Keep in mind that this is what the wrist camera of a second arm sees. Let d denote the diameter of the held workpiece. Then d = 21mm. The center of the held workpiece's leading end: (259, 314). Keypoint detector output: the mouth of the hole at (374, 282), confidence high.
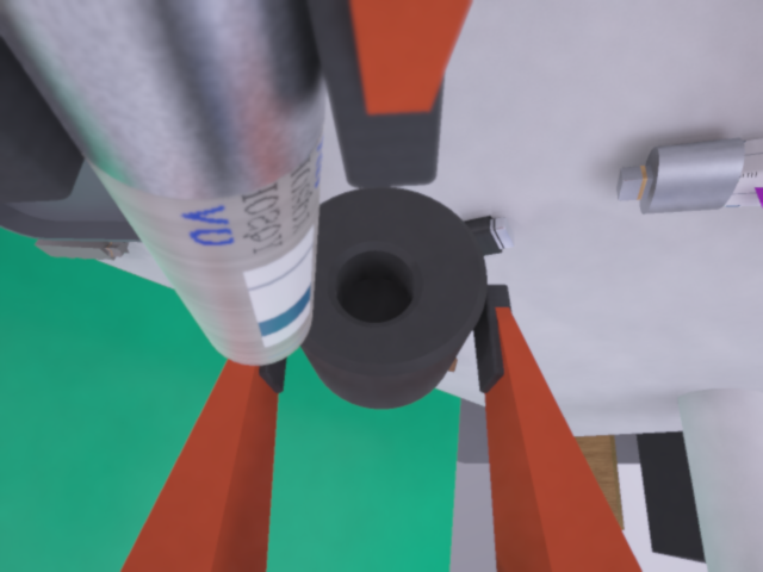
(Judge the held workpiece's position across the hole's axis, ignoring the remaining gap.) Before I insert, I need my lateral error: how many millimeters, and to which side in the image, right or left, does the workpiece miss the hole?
28 mm, left

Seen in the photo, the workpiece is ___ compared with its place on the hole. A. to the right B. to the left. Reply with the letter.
B
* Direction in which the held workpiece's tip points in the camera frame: [-0.17, 0.41, 0.90]
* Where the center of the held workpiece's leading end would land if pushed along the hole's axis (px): (283, 347)

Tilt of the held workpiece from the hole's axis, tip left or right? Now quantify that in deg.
Left, 9 degrees

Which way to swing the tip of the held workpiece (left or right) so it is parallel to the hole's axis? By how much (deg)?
Right, 9 degrees

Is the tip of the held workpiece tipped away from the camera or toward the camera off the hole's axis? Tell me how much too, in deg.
Away, 4 degrees
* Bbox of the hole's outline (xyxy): [334, 247, 415, 320]
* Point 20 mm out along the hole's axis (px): (373, 244)
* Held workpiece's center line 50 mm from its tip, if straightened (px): (120, 124)

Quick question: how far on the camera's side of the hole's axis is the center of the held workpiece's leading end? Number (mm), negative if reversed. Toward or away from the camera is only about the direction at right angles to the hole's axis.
10

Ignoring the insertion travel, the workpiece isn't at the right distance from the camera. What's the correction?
Move it farther from the camera.
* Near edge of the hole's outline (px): (388, 318)
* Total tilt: 10 degrees
